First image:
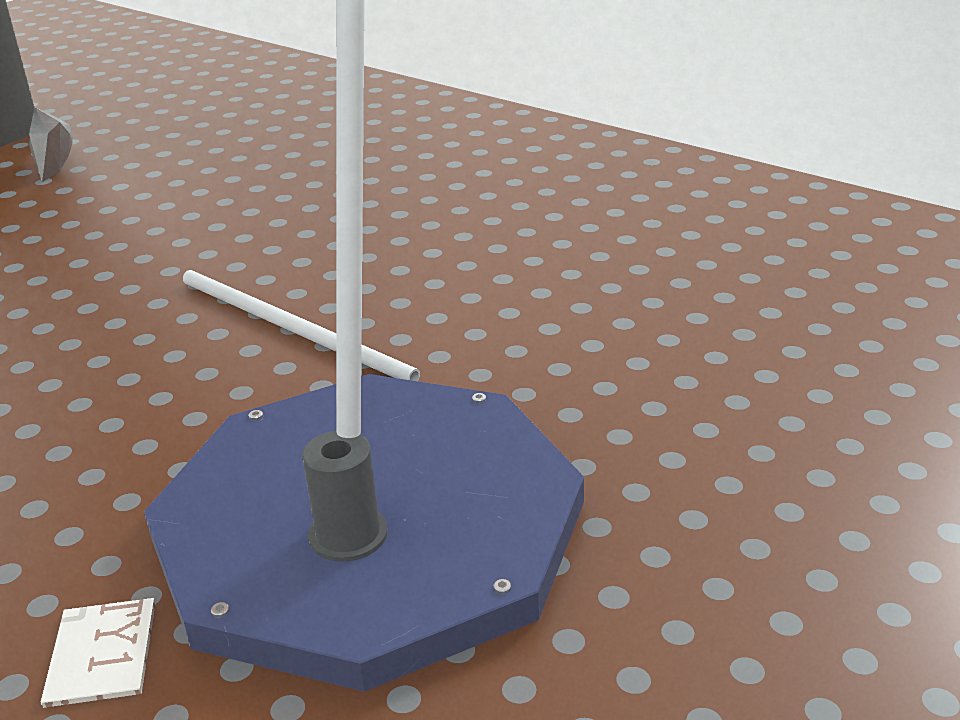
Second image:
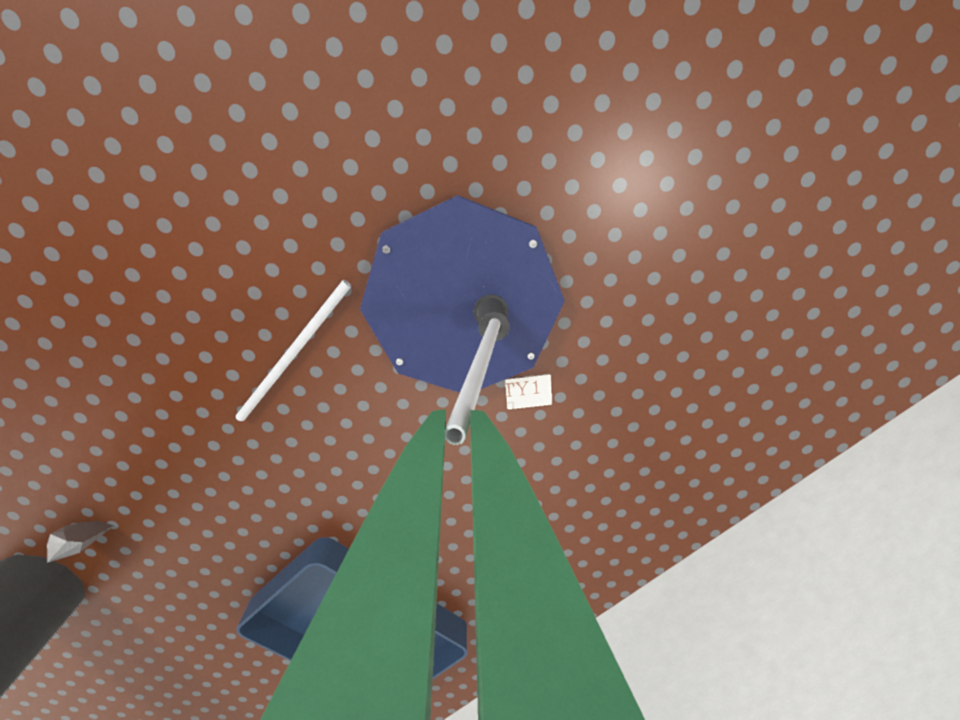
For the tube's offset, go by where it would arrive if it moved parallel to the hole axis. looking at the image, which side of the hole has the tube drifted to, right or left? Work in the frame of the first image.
right

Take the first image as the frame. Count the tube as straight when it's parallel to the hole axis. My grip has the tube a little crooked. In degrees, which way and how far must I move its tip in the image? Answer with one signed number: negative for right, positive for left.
-7.1°

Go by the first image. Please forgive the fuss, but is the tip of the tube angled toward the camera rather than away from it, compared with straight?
Yes

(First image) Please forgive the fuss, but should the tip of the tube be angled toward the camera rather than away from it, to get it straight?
No

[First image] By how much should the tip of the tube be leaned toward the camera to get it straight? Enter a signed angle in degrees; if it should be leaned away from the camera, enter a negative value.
-8.0°
